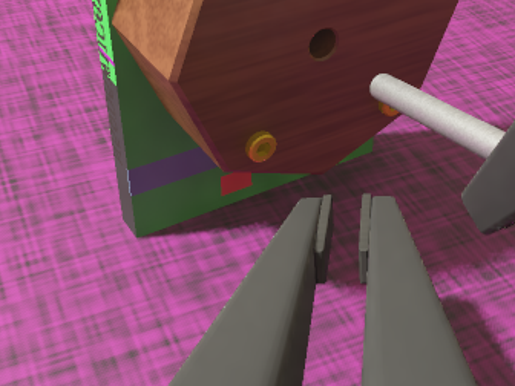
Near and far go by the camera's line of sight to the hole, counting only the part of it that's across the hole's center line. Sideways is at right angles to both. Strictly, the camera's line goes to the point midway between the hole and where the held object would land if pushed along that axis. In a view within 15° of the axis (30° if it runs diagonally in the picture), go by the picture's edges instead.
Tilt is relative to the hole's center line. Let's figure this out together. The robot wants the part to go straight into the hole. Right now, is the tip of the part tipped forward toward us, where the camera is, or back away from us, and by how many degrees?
Back away from us, 14 degrees.
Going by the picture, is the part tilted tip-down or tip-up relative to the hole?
tip-down
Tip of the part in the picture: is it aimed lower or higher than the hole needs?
lower
